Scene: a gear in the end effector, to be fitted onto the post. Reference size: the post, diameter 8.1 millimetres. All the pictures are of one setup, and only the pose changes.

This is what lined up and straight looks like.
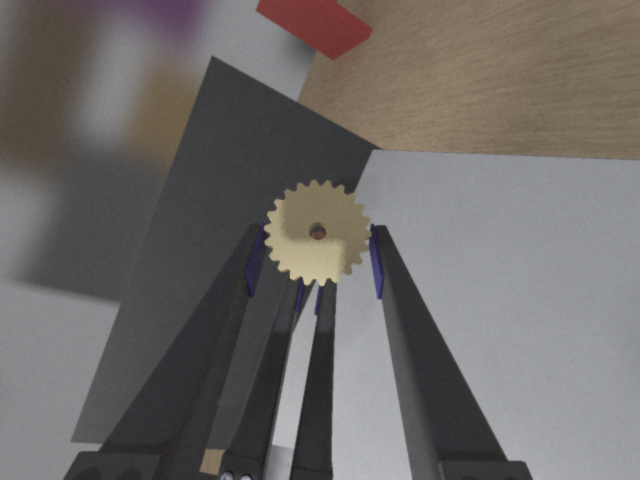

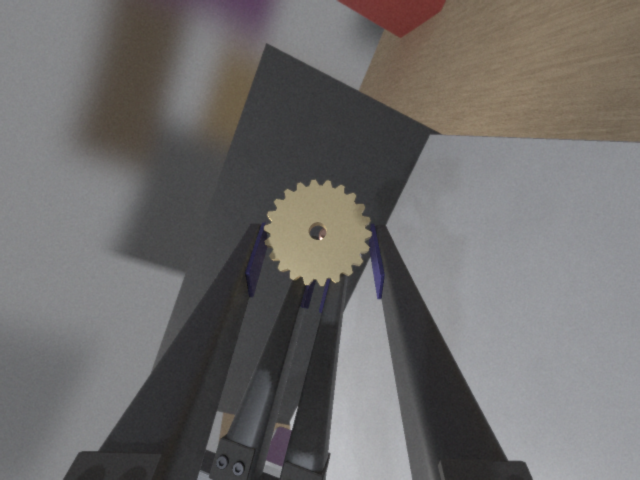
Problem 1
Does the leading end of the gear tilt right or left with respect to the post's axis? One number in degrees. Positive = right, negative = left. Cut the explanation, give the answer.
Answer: -10

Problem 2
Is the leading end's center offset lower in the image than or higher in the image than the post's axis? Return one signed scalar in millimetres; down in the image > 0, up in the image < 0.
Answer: 0

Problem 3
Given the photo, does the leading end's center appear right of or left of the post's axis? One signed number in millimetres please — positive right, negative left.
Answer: -3

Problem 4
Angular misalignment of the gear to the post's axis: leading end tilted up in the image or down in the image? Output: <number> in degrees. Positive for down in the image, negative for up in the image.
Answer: 2
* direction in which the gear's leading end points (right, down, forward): [0.01, 0.18, 0.98]

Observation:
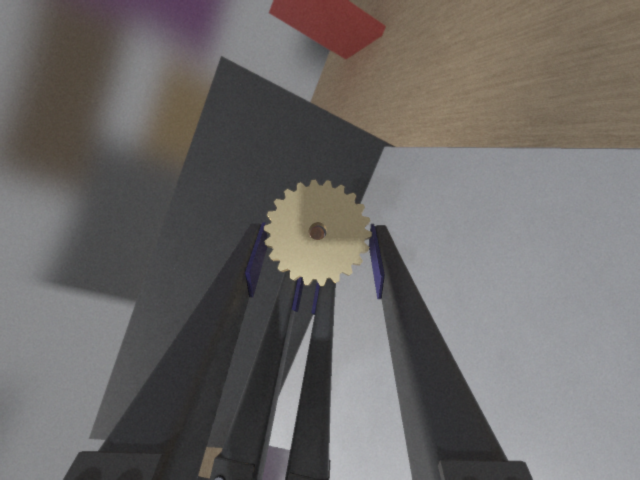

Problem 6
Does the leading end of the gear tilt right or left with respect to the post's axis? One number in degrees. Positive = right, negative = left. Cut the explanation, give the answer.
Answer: -3

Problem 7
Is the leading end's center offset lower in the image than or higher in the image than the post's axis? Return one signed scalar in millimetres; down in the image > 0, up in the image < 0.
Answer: 1

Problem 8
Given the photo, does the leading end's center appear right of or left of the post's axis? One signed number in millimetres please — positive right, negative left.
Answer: 1

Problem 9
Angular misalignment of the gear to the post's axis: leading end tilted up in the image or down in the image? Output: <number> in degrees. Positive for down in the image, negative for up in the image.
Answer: 0
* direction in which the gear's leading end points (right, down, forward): [0.01, 0.18, 0.98]

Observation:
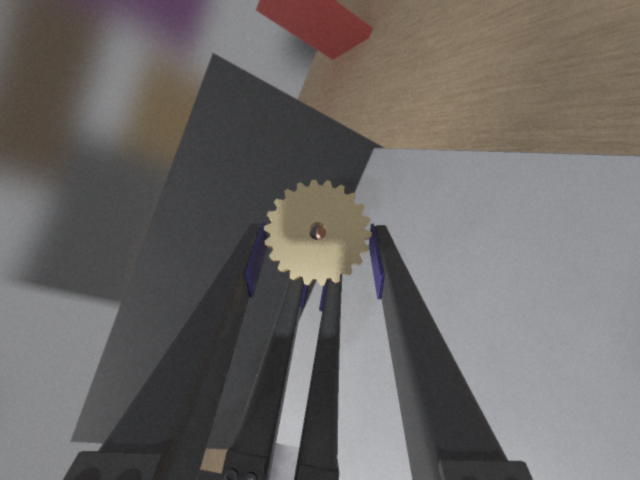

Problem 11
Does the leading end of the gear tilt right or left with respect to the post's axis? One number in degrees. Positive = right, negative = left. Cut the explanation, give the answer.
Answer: 0

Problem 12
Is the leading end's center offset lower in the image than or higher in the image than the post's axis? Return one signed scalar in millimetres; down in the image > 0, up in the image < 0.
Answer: 2

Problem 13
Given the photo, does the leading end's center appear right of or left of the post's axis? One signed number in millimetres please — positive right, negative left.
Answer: -3

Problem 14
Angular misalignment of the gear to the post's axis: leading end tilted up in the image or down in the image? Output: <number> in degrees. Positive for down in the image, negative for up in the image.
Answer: 0
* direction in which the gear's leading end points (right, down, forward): [0.01, 0.18, 0.98]

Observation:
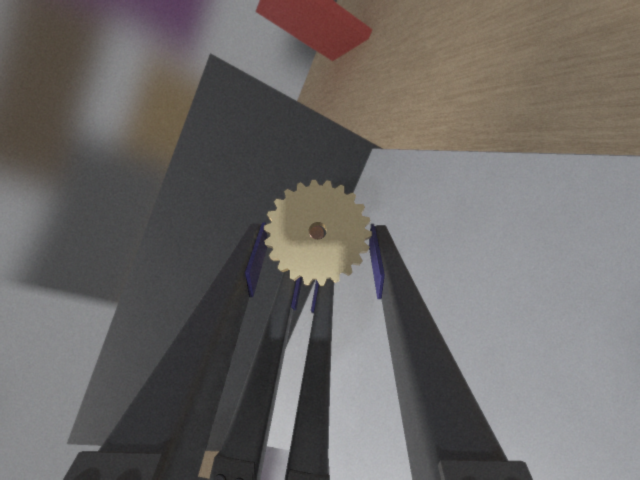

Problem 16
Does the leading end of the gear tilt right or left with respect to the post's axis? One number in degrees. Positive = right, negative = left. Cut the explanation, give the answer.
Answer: 0

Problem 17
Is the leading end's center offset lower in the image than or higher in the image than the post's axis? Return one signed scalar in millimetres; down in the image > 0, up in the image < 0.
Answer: 2

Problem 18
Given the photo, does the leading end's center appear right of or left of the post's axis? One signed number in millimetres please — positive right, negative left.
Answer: 1

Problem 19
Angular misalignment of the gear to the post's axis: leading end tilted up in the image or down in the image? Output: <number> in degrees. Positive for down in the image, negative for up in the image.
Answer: 1
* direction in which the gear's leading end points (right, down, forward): [0.01, 0.20, 0.98]

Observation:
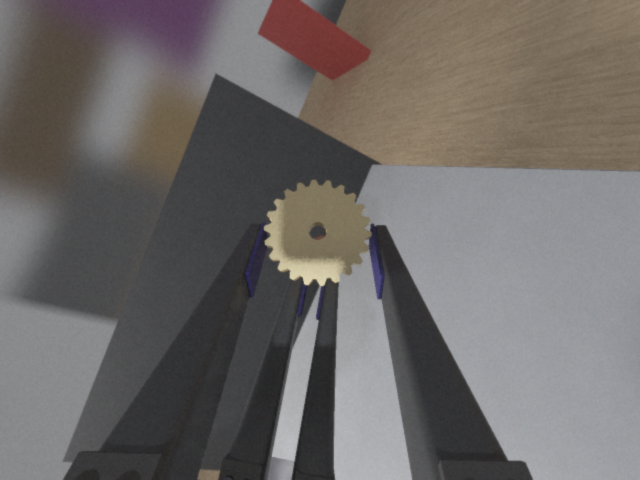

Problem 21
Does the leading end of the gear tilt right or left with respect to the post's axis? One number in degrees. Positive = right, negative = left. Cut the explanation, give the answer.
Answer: 0

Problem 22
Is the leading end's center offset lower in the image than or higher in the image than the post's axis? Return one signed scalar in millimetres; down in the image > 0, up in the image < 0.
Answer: -1

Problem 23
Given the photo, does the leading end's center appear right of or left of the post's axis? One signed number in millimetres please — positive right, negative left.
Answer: -1

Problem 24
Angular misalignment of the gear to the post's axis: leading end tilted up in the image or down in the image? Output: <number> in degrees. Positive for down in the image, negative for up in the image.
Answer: -3
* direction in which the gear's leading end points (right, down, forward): [0.01, 0.18, 0.98]

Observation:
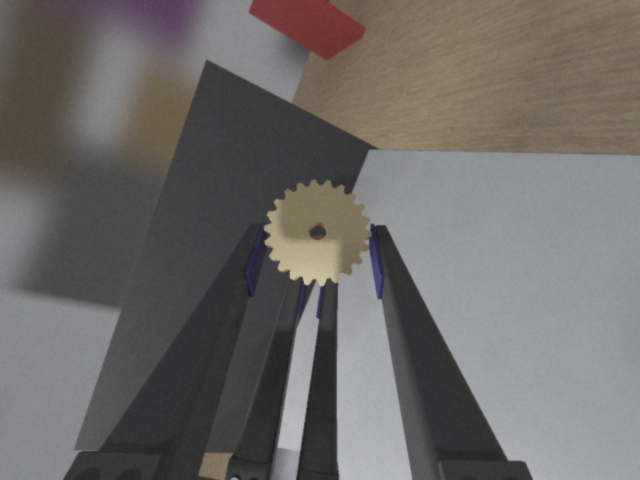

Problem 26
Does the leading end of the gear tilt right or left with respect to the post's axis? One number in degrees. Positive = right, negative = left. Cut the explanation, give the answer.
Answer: 0

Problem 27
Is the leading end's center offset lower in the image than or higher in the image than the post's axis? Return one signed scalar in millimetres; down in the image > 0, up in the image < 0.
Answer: -2

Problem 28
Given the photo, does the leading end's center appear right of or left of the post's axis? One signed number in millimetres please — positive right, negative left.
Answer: 0

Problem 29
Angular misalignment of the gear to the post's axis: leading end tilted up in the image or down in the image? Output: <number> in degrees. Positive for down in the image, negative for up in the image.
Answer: 0
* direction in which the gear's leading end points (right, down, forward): [0.01, 0.18, 0.98]

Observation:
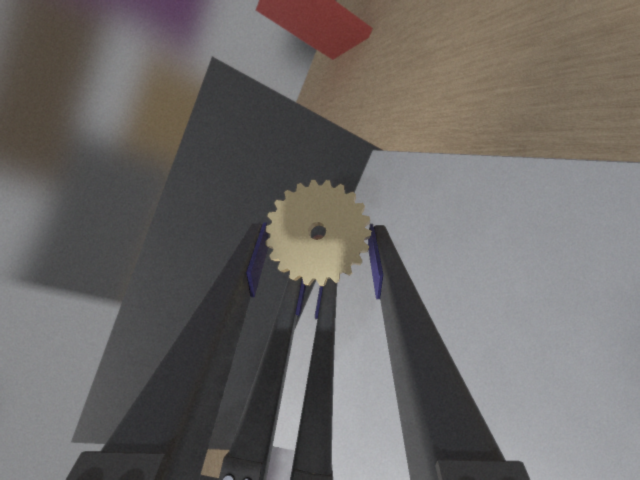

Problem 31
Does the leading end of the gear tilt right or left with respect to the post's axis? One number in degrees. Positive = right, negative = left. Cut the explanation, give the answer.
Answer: 5

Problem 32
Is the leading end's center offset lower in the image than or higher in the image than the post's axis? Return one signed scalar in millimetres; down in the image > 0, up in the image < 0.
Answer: -2

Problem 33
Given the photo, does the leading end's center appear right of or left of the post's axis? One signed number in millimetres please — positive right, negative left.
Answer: 0

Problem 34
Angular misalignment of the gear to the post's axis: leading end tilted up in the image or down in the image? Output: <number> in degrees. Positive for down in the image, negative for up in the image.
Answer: 1
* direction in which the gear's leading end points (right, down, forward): [0.10, 0.19, 0.98]
